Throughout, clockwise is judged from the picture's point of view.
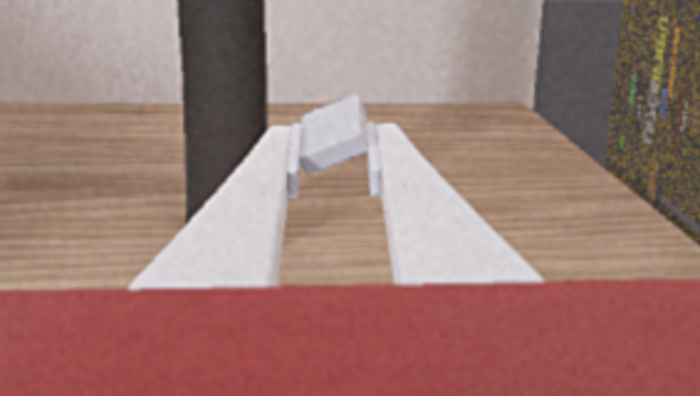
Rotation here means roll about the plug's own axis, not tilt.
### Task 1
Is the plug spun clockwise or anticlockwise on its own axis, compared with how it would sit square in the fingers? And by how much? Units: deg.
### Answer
22° anticlockwise
